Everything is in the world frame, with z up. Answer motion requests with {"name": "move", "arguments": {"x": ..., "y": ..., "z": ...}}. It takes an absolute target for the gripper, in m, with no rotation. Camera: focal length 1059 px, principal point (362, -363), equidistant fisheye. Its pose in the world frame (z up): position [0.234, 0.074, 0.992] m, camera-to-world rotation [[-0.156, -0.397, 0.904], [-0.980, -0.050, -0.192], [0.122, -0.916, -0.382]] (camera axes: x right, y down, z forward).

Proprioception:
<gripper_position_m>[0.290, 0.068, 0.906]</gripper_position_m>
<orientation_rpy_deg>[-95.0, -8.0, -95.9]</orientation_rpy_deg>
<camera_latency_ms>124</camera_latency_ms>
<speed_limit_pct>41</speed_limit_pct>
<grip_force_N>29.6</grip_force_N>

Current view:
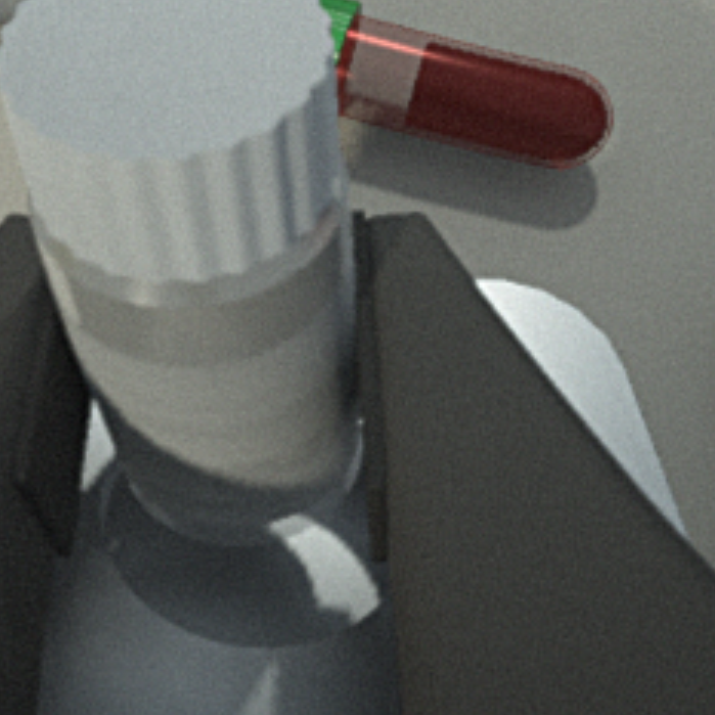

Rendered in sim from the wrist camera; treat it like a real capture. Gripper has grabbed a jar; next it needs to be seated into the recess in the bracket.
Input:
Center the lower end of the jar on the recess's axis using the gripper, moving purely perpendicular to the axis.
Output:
{"name": "move", "arguments": {"x": 0.284, "y": 0.067, "z": 0.906}}

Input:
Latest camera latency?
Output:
124 ms

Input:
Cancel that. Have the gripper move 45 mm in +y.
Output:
{"name": "move", "arguments": {"x": 0.290, "y": 0.113, "z": 0.906}}
